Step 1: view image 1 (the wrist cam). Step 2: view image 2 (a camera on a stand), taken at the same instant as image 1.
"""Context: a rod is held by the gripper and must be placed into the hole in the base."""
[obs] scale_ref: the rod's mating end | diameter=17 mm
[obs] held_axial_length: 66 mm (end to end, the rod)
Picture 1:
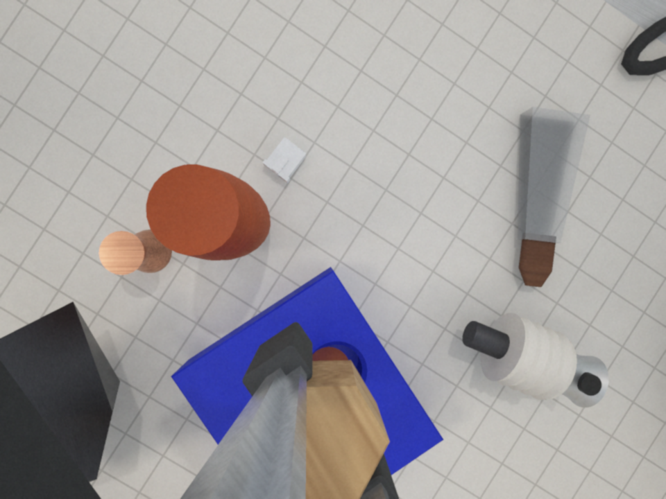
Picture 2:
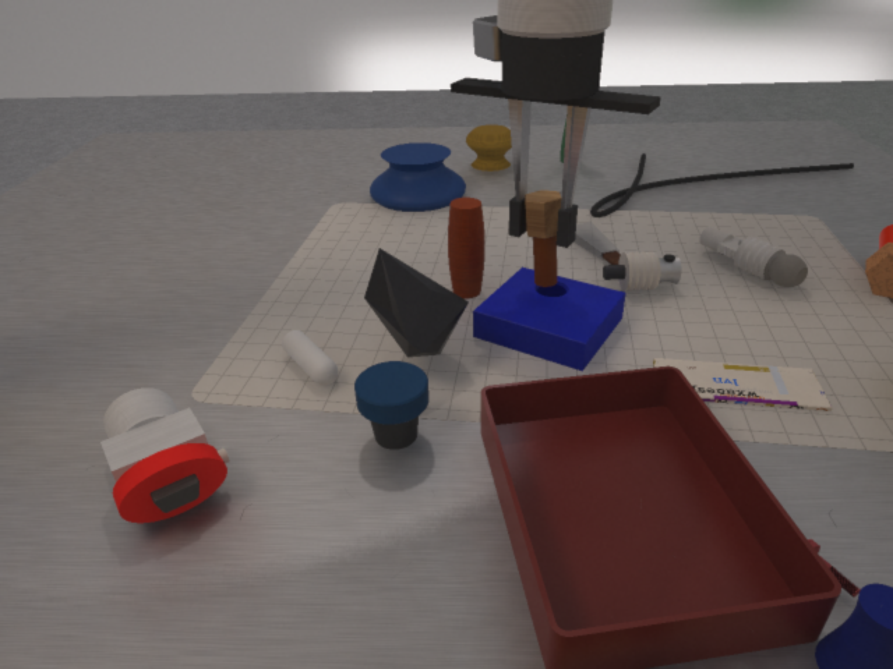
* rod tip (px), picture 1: [328, 368]
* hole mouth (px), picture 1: [336, 371]
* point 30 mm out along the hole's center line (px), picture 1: [342, 403]
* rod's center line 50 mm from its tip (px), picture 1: [327, 416]
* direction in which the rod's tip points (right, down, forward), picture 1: [0.00, 0.06, 1.00]
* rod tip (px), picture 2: [546, 281]
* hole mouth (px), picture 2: [551, 288]
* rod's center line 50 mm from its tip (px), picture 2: [543, 217]
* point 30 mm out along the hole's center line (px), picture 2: [554, 252]
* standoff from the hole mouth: 5 mm
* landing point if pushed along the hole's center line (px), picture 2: [545, 287]
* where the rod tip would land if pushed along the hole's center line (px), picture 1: [328, 364]
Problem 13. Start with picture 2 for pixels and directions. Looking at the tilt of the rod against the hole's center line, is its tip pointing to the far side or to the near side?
near side
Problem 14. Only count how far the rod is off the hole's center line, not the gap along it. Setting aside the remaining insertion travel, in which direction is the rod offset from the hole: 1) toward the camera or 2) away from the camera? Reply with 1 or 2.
2
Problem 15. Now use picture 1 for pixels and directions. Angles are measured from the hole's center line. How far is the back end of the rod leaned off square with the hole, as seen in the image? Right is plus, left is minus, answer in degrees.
-2°
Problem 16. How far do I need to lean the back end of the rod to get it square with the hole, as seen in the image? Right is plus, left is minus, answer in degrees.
2°
